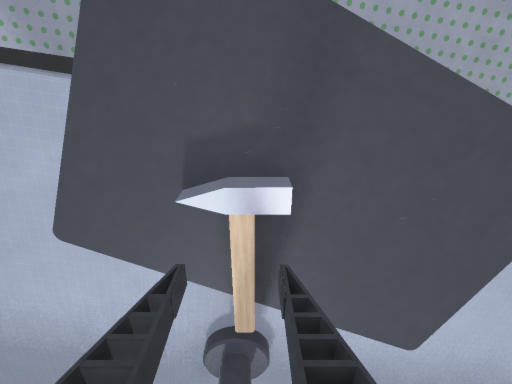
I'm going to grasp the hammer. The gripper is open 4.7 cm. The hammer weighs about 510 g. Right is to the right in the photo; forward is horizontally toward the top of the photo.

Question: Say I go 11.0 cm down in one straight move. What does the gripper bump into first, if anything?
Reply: The hammer
